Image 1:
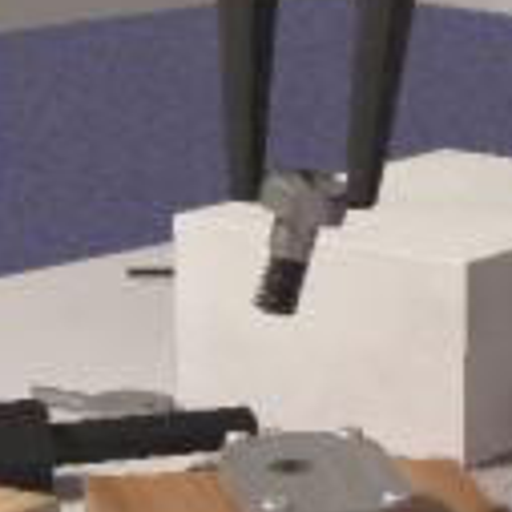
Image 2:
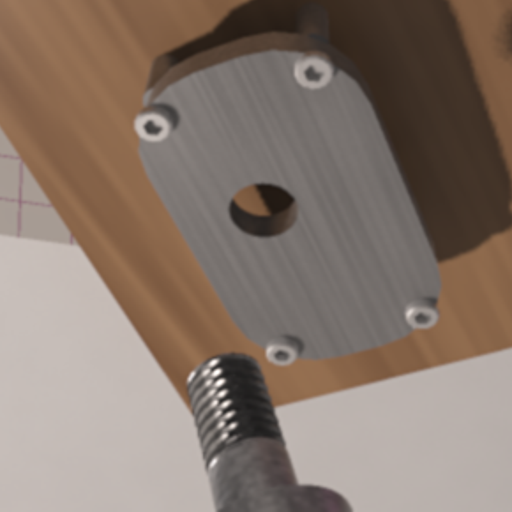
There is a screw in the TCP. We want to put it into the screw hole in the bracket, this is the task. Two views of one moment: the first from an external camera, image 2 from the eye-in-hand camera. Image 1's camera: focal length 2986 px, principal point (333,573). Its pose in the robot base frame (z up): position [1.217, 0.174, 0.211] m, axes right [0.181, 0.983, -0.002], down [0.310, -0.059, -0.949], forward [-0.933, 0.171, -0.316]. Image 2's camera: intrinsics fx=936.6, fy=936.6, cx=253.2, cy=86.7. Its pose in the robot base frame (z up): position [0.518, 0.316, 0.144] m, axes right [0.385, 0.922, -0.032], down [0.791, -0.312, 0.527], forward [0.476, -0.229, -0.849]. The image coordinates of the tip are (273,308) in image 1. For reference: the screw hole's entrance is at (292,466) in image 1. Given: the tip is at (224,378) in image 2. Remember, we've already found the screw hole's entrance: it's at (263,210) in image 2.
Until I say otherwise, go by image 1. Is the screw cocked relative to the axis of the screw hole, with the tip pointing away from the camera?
Yes
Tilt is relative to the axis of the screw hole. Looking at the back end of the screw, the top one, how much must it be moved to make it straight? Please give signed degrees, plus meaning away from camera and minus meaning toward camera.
+5°
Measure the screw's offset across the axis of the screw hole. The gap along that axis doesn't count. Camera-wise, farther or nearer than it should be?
Farther
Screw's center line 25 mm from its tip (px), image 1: (303,199)
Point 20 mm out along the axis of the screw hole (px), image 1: (292,376)
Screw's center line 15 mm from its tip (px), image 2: (252,481)
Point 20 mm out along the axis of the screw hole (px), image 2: (260,302)
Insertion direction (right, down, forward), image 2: [0.03, -0.53, 0.85]
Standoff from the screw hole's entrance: 34.5 mm
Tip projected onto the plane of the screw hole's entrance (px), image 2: (237,205)
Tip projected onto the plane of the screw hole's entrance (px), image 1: (274,464)
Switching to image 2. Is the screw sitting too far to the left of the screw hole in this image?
Yes
